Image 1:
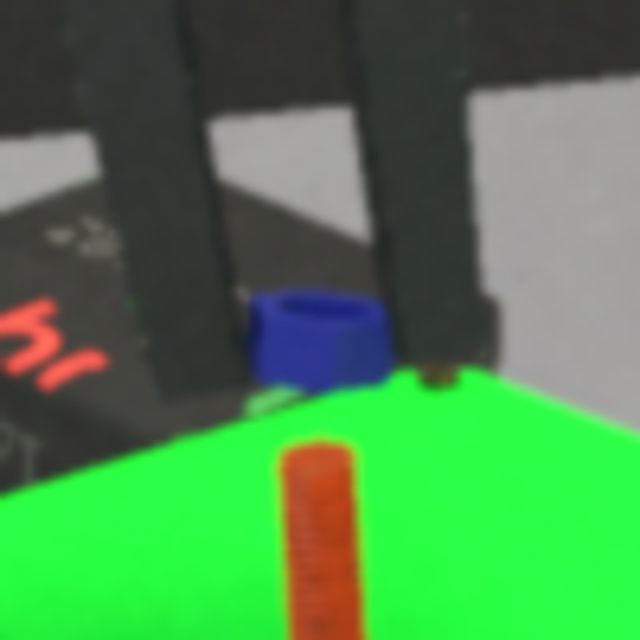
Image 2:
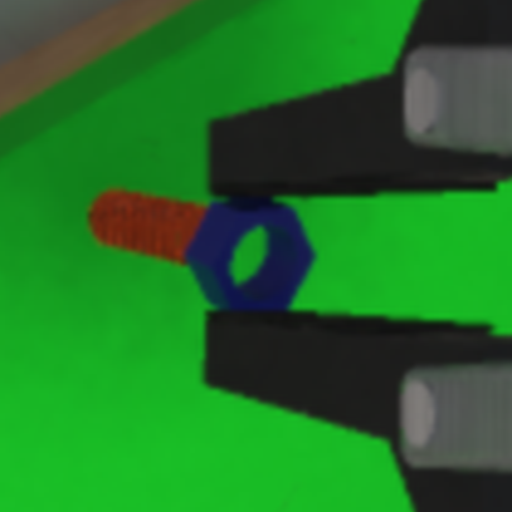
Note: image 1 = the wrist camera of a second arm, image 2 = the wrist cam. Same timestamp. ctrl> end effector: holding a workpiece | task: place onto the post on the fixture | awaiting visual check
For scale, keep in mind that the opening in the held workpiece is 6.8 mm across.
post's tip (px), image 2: (205, 237)
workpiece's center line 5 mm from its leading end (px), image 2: (264, 262)
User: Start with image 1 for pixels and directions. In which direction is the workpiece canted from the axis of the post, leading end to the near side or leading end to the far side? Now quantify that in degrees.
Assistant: near side, 5°
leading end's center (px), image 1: (317, 376)
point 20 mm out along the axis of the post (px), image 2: (311, 261)
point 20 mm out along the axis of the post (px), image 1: (301, 190)
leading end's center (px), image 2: (234, 248)
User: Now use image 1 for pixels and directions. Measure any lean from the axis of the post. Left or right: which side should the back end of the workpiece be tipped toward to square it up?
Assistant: Left
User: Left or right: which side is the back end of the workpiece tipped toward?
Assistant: Right
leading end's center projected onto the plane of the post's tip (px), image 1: (321, 452)
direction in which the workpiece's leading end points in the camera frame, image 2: [-0.49, -0.20, 0.85]
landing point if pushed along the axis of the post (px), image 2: (205, 241)
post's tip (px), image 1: (316, 453)
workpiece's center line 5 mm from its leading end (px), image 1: (323, 309)
